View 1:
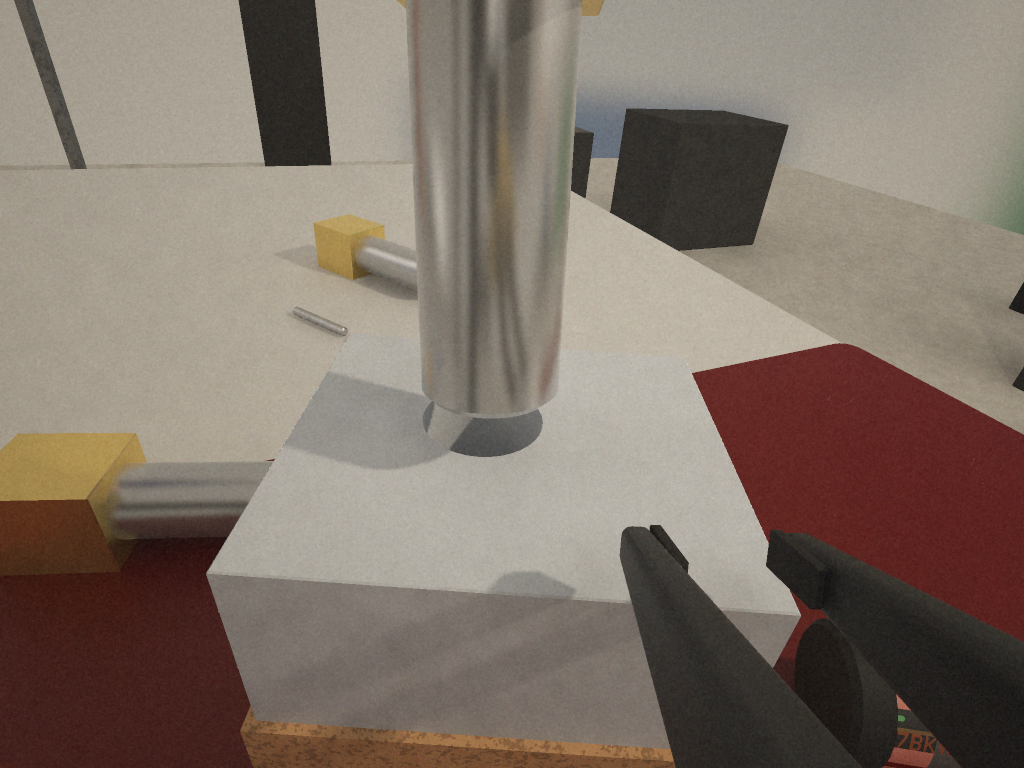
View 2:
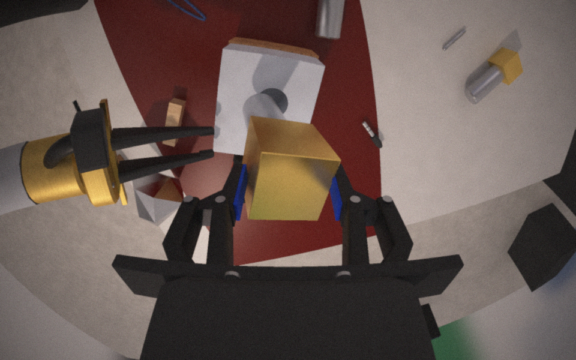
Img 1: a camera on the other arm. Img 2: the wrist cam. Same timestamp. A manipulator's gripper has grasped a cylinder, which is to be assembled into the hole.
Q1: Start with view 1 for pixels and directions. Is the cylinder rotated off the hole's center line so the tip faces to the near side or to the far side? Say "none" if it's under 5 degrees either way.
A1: near side
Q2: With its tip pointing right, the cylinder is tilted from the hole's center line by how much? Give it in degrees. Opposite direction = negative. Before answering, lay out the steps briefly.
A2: Tip at (490, 392)
50 mm back along its center line: (492, 152)
If it were straight, that would be at (502, 157)
The difference has a component of 10.2 px left
At about 5.43 px/mm, that's 10.2 / 5.43 = 1.9 mm
Its rear end leans asin(1.9 / 50) = 2° that way, so its tip points right
Answer: +2
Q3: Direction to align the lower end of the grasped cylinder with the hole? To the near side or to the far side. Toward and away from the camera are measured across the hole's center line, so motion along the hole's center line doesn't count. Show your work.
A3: View 1: tip at (490, 392), hole at (483, 418)
View 2: tip at (259, 109), hole at (271, 103)
Let g be the gap along the axis, d the offset away from view 1's camera, and s the offset to the right in view 1
s ≈ 1.4 mm
In view 1 it looks 5.9 mm out along the axis: 0.81 g + 0.59 d = 5.9
In view 2 it looks -11.2 mm across the axis (right is positive): 0.99 d - 0.16 s = -11.2
Solving: g = 15.4 mm, d = -11.1 mm
Answer: far side
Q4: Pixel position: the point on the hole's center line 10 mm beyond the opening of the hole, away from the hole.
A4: (484, 385)
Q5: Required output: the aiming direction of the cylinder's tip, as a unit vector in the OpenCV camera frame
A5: [-0.02, 0.92, 0.39]
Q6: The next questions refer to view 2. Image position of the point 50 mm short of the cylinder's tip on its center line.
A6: (268, 131)
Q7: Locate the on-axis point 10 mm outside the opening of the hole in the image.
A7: (272, 107)
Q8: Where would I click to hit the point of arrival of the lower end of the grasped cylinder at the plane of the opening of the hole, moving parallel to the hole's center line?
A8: (260, 103)
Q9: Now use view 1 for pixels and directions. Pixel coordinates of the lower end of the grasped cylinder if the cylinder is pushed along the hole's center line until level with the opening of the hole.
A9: (487, 445)
